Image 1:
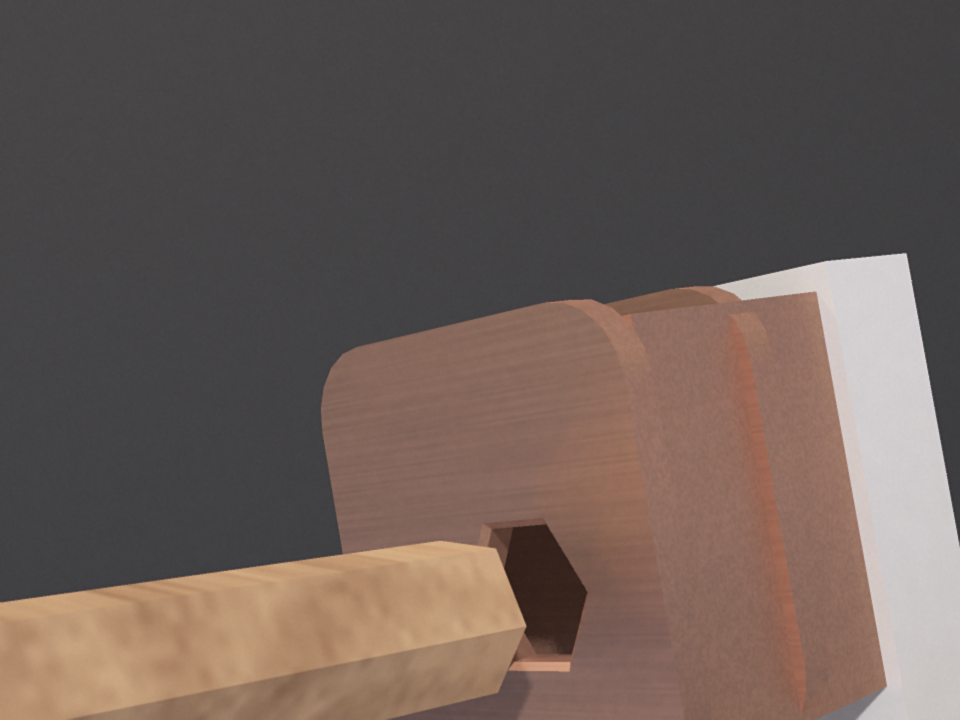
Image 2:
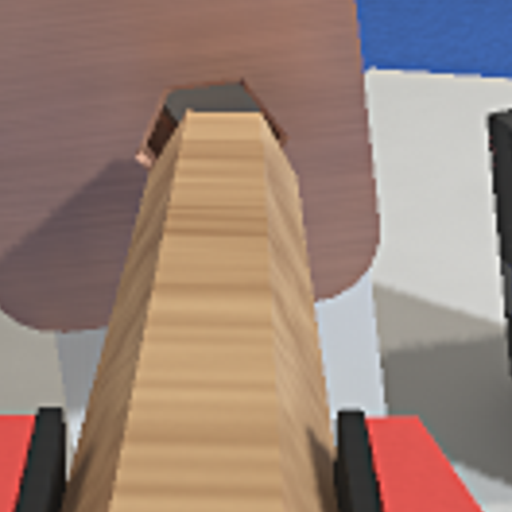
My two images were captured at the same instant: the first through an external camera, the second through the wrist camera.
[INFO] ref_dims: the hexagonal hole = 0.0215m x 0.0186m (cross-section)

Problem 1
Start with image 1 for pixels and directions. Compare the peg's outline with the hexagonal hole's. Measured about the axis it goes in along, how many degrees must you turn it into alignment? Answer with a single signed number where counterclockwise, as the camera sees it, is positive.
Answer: +8 degrees

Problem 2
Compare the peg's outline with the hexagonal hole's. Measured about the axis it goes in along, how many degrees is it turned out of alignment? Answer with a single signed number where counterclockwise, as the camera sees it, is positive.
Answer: -8 degrees

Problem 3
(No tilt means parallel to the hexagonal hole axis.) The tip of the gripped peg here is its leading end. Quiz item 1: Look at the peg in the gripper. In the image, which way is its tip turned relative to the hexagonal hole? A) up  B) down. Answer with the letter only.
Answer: B

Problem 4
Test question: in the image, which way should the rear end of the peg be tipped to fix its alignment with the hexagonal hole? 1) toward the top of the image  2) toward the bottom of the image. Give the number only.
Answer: 2

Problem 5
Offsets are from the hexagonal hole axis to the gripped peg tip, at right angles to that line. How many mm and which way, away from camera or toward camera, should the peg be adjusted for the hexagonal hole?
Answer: 1.7 mm away from the camera.

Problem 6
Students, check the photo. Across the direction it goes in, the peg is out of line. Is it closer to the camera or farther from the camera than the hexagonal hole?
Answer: Closer
